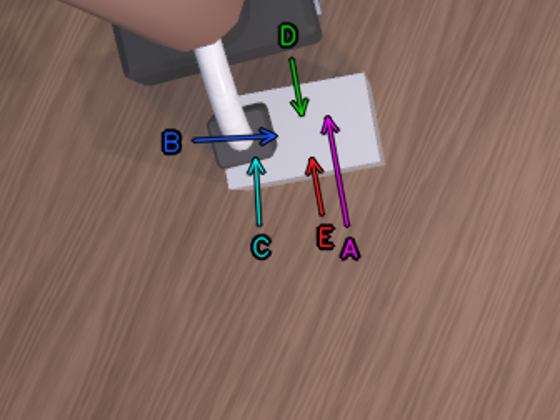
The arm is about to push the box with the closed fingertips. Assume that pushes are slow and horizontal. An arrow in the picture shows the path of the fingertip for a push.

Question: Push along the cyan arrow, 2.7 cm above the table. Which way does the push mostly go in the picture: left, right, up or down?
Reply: up

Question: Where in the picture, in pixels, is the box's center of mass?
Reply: (303, 134)

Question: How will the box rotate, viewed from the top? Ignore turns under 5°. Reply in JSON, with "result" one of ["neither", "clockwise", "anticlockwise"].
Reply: {"result": "clockwise"}
